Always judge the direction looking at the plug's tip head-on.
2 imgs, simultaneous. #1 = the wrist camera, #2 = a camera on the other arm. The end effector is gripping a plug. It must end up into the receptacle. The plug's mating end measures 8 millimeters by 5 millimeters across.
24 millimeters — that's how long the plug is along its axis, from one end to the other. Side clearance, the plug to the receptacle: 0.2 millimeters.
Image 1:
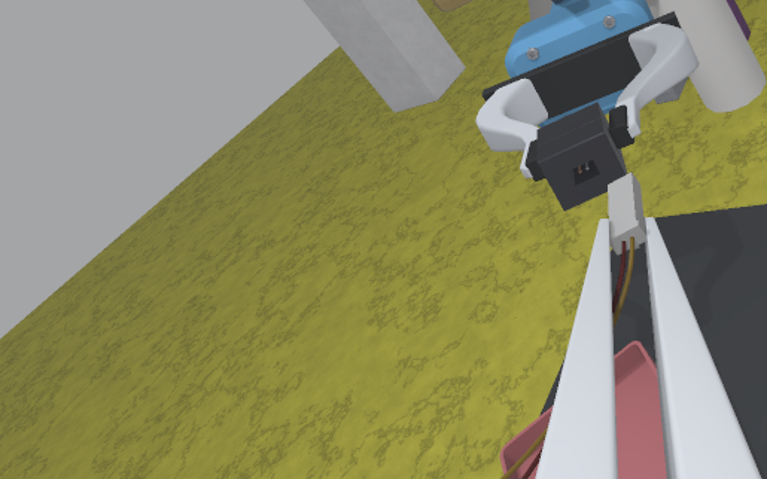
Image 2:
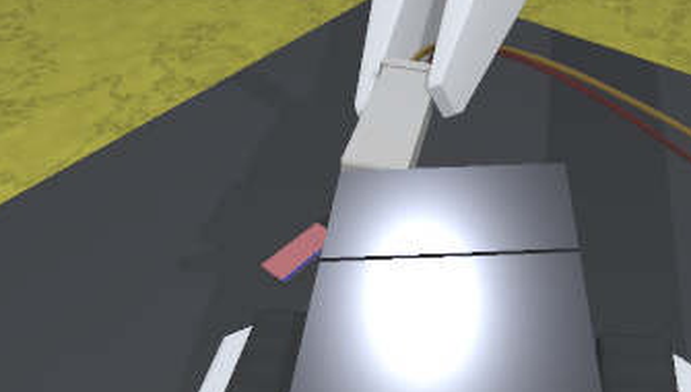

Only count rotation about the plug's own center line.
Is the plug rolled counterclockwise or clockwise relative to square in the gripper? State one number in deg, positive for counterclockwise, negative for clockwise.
-31
